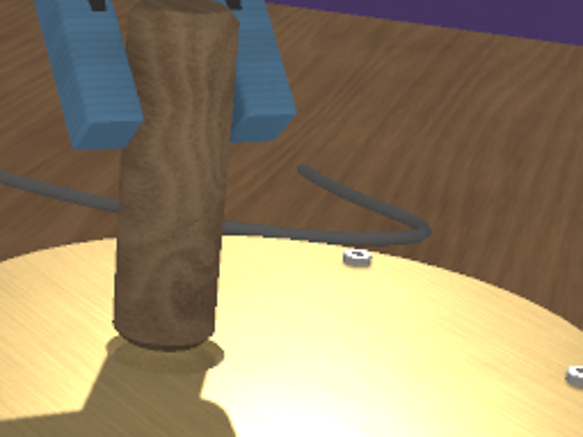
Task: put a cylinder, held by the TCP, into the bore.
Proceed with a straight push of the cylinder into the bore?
Not yet. Move the cylinder 1 mm to the right and 1 mm nearer to the camera. Then slide it straight in.
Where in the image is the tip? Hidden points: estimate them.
(163,336)
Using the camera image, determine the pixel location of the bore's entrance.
(165,350)
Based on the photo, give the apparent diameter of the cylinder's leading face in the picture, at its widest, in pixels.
79
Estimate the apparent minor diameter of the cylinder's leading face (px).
29
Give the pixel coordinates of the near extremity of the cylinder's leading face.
(162,351)
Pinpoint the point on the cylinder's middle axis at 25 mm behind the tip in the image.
(173,183)
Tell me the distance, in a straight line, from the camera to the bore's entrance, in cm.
25.6 cm
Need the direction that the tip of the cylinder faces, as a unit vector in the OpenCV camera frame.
[-0.09, 0.87, 0.48]
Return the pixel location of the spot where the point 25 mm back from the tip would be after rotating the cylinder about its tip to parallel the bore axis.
(173,183)
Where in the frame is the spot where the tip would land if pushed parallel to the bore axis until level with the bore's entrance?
(162,348)
